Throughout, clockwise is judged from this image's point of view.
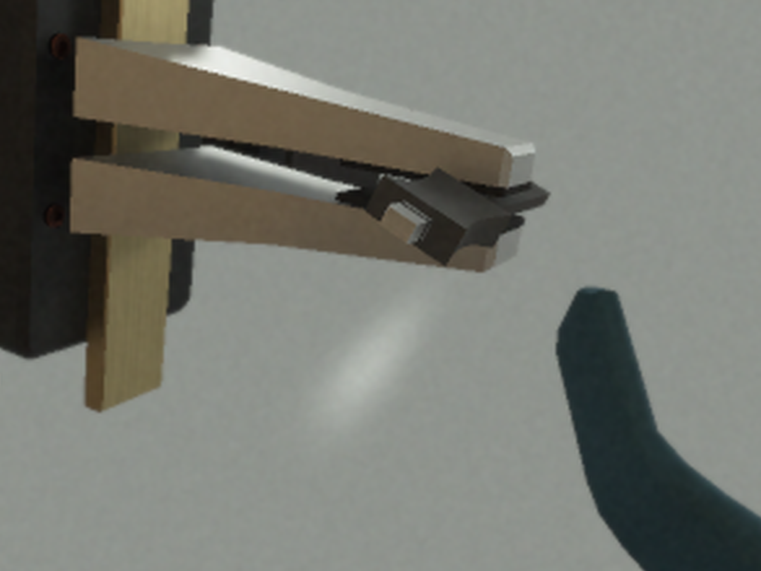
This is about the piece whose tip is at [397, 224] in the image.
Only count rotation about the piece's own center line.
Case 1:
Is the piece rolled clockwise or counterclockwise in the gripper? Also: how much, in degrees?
21 degrees clockwise
